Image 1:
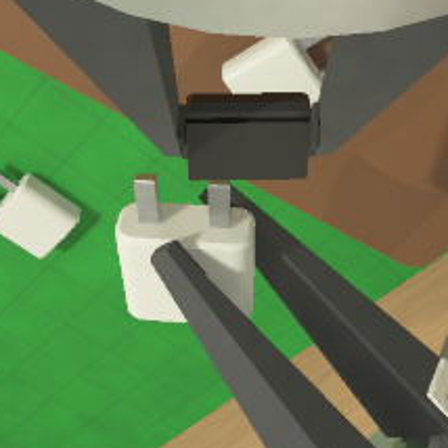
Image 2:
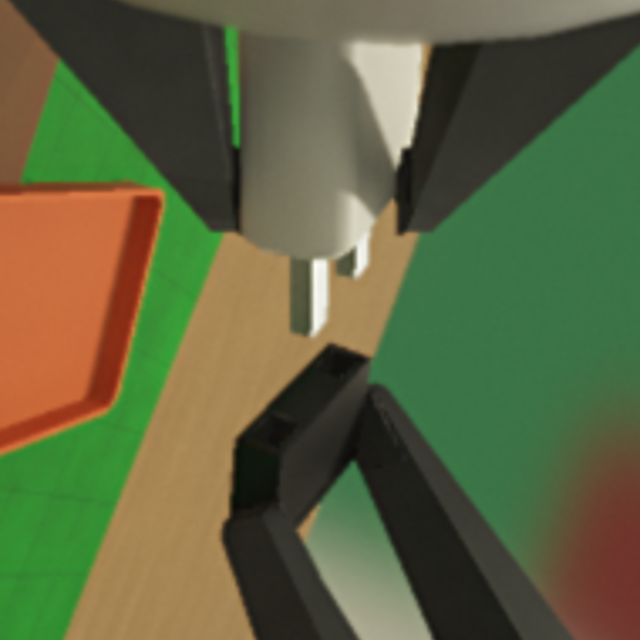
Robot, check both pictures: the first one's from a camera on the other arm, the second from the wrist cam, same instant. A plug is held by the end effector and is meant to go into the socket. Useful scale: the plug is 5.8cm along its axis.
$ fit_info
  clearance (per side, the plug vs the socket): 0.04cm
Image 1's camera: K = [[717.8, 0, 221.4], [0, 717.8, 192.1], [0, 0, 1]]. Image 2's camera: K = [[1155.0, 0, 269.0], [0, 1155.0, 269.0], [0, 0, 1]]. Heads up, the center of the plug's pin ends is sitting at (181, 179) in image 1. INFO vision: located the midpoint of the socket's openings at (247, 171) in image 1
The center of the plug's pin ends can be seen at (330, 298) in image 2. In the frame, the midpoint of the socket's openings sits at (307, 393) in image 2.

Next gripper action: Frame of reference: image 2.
Swing the plug's tail end 4.9° right, pivoting on its leading end. Turn it 6.3° clockwise, as seen from its tail end. Move the plug 2 mm left and 20 mm toward the camera. Then guide it straight in.
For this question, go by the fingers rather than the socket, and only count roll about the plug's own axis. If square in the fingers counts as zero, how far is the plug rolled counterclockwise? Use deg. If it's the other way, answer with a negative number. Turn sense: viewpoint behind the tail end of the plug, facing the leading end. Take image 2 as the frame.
-22.1
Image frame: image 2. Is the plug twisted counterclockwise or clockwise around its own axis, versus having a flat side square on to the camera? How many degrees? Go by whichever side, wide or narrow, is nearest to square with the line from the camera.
Clockwise, 19.6°
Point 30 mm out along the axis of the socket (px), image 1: (246, 251)
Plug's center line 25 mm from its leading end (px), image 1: (186, 237)
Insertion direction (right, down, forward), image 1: [-0.01, -0.79, -0.61]
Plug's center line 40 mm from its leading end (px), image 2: (334, 79)
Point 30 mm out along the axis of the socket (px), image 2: (325, 233)
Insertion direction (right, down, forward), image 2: [-0.07, 0.86, 0.50]
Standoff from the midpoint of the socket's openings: 7 mm
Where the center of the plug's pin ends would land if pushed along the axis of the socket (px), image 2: (326, 330)
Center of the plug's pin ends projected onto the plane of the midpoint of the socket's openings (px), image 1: (180, 160)
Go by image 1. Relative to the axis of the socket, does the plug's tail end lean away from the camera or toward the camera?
Away
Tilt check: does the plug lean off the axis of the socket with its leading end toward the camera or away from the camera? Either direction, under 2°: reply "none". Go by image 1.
Toward
